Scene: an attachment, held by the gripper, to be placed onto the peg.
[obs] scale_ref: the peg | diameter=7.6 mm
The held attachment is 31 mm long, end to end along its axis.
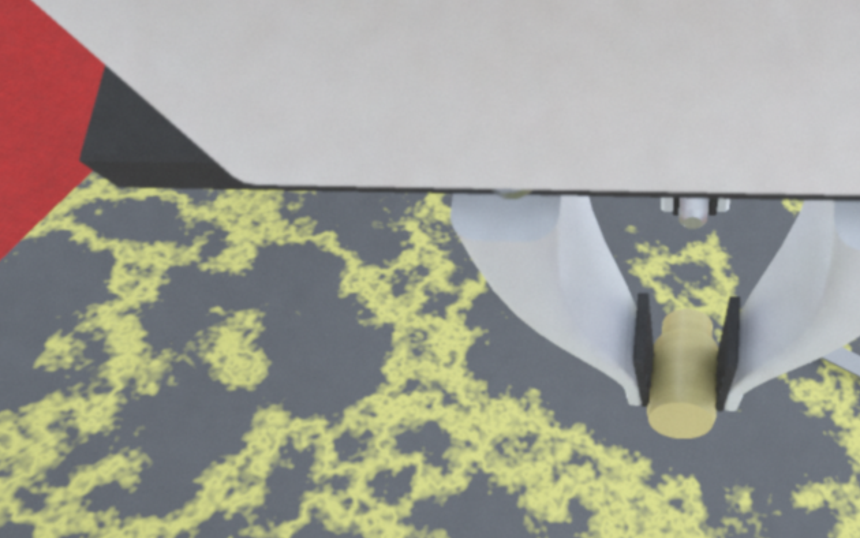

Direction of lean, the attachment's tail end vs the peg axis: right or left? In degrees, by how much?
left, 0.6°

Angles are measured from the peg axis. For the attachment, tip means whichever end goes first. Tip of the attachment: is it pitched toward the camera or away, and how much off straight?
Away, 10.0°

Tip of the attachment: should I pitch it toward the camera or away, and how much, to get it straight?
Toward, 10.0°

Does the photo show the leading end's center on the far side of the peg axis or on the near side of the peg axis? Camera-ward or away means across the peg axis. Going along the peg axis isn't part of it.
far side

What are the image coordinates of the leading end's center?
(687, 325)

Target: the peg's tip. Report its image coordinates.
(692, 222)

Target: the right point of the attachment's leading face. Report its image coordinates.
(712, 326)

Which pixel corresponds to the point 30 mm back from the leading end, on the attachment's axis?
(680, 419)

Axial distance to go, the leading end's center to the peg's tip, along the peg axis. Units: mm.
28 mm

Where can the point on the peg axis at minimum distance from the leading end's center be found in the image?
(688, 309)

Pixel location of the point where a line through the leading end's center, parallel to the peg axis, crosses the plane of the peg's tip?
(691, 240)

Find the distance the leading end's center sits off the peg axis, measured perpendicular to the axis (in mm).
7 mm
